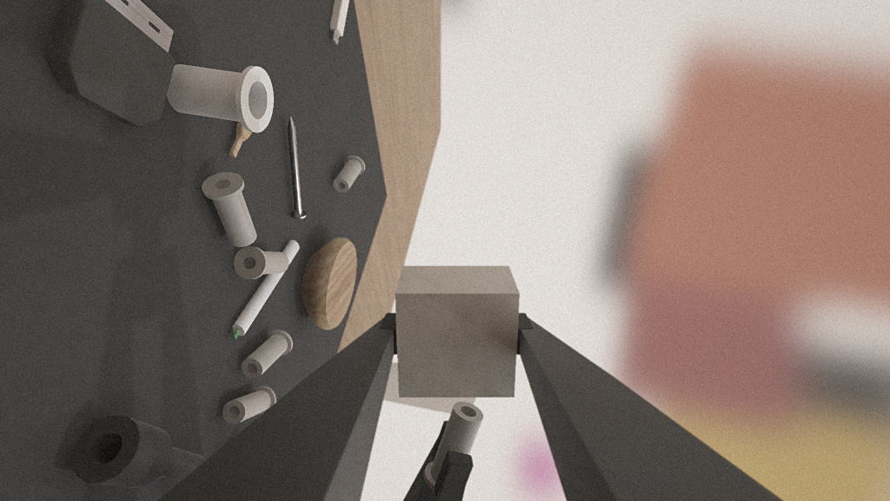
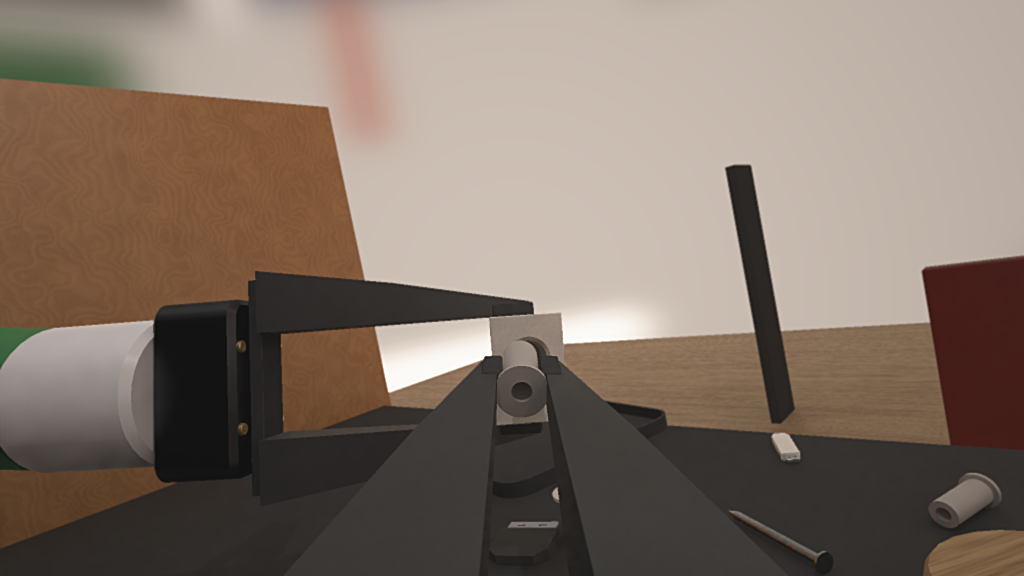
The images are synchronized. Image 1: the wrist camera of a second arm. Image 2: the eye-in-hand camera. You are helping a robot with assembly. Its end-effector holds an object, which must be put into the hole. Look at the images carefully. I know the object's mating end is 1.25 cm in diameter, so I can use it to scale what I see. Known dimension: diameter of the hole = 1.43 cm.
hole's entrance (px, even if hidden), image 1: (465, 375)
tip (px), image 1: (468, 411)
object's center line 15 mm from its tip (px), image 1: (456, 442)
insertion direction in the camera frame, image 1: [0.00, -0.95, -0.31]
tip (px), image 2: (519, 356)
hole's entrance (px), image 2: (529, 358)
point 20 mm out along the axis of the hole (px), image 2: (533, 359)
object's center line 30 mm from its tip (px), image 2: (521, 387)
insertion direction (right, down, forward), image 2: [-0.04, 0.10, 0.99]
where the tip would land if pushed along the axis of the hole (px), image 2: (518, 356)
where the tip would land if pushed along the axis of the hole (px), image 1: (469, 382)
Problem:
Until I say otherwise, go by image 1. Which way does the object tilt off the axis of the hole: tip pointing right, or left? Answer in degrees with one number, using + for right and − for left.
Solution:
17
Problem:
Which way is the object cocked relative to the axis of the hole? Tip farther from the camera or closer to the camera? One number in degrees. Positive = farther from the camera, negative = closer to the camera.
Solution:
4
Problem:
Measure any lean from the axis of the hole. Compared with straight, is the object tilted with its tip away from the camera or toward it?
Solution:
It's tilted with its tip away from the camera.
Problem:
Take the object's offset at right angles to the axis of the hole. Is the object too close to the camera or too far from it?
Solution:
Too close
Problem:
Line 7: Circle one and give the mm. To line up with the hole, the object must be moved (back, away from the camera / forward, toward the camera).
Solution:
Back, away from the camera, 4 mm
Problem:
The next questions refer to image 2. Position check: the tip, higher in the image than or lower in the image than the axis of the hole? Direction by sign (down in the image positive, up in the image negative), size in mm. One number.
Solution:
-1
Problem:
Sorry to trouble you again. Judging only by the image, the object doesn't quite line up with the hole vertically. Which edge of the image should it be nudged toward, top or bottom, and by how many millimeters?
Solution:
Bottom, 1 mm
